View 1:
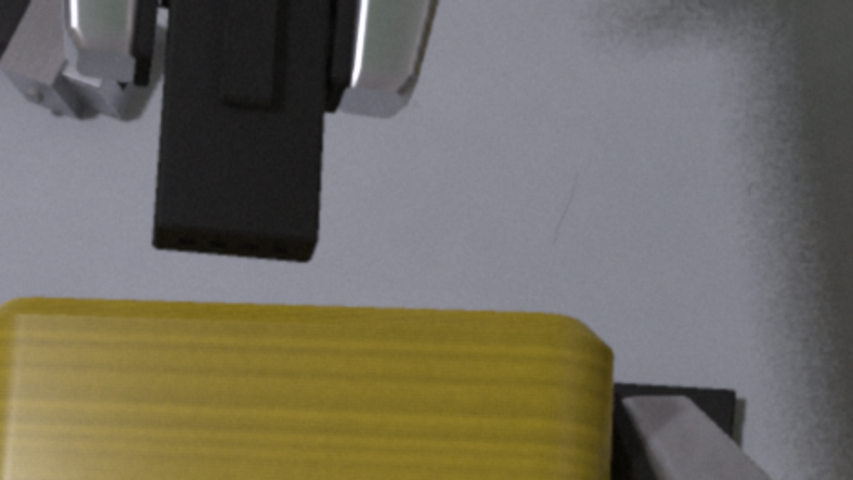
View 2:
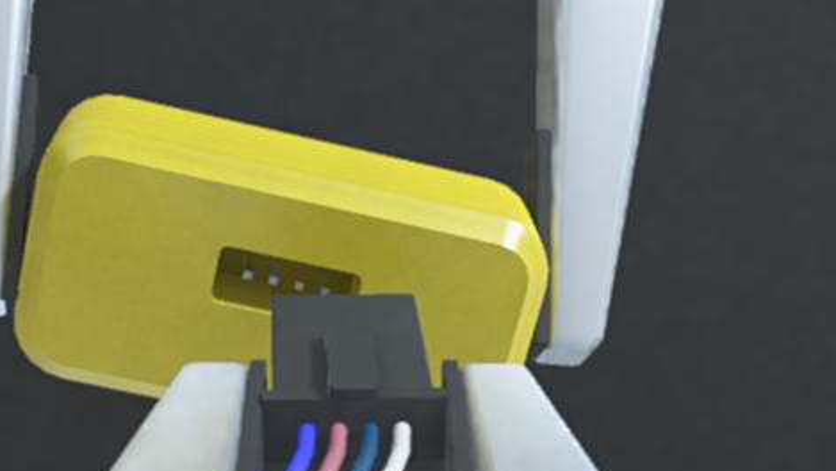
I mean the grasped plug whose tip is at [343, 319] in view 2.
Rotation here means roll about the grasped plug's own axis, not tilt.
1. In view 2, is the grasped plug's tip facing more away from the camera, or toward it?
away
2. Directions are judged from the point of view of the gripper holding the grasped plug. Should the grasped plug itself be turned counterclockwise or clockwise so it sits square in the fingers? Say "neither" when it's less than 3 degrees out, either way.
neither
